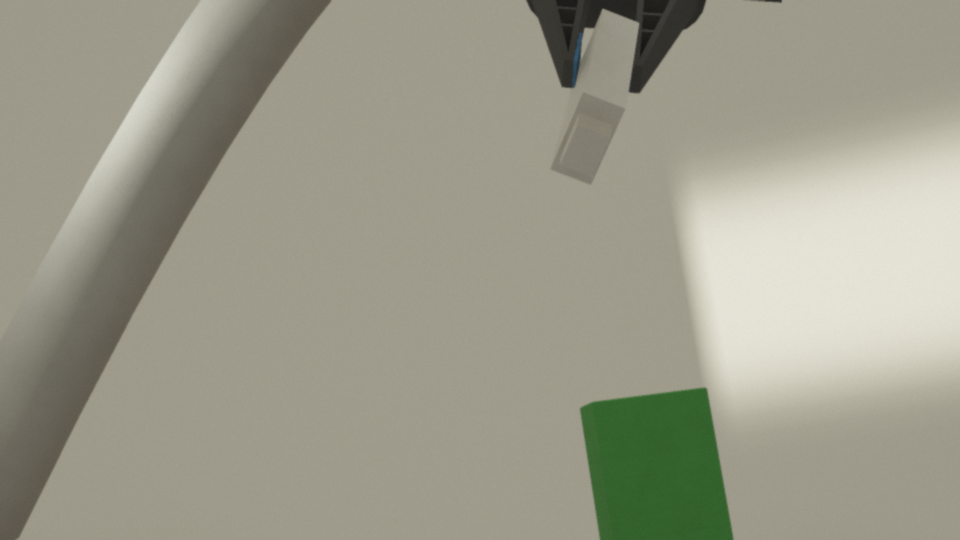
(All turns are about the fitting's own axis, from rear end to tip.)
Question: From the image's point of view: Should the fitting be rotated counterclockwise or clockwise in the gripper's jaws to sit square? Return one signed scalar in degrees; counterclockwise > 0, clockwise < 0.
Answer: 17
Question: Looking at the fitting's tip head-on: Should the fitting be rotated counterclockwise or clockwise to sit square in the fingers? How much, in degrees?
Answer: 17° counterclockwise
